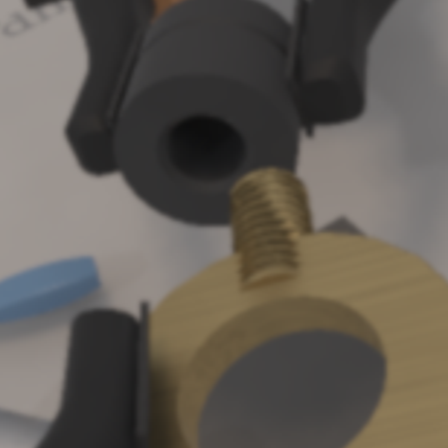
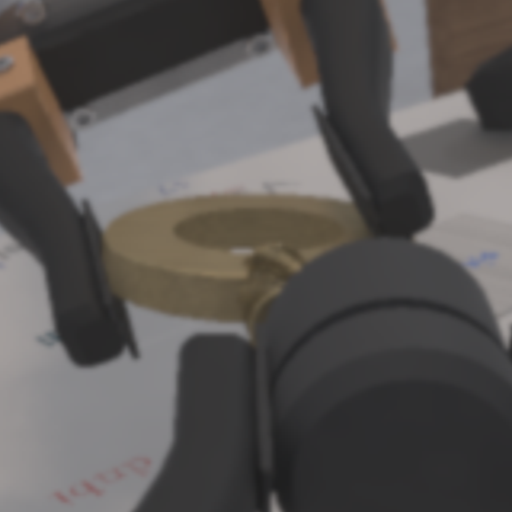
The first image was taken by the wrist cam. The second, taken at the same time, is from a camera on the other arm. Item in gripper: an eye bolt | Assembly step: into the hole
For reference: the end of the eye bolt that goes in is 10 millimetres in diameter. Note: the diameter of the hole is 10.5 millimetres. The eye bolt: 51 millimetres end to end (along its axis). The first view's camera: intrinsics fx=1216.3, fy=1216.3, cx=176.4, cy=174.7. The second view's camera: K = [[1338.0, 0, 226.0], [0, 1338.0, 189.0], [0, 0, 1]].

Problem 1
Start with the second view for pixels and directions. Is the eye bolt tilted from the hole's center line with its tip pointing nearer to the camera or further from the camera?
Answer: Nearer
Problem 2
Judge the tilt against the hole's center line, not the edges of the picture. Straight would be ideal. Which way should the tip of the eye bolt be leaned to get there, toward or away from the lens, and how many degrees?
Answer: Away from the lens, 8°
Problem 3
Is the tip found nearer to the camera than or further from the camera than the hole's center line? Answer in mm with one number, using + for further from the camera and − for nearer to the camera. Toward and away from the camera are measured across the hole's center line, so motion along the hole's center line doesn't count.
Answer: 1
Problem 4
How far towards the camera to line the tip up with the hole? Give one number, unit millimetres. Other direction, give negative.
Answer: 1
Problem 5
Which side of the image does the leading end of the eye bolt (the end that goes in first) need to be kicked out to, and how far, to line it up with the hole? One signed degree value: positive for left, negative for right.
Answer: 7°
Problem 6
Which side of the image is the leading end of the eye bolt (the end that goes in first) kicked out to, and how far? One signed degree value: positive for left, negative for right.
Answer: -7°
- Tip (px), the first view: (269, 196)
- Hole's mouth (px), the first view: (204, 153)
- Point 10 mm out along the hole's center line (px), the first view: (194, 199)
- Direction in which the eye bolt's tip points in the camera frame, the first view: [-0.01, -0.68, 0.74]
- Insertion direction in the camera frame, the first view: [0.14, -0.58, 0.80]
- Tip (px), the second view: (292, 328)
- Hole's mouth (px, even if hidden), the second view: (379, 343)
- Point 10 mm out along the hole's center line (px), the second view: (369, 298)
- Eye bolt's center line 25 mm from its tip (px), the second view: (263, 263)
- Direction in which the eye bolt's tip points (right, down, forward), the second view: [0.10, 0.23, -0.97]
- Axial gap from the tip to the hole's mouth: 8 mm
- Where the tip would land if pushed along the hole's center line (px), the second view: (296, 367)
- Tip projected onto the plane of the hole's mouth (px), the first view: (274, 158)
